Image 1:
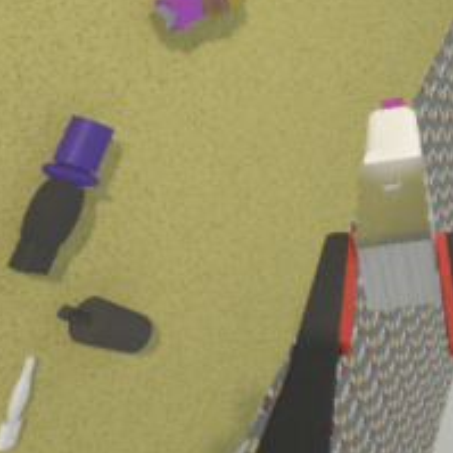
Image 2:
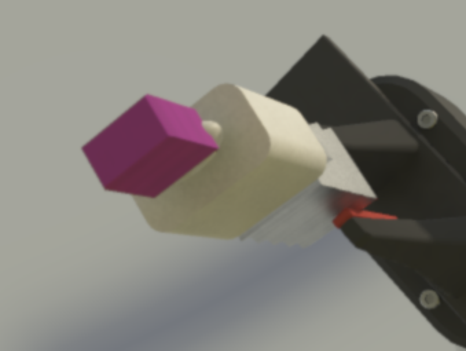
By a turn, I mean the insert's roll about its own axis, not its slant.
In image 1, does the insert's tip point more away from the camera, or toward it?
away
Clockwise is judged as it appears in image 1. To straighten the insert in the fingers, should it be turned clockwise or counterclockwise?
clockwise
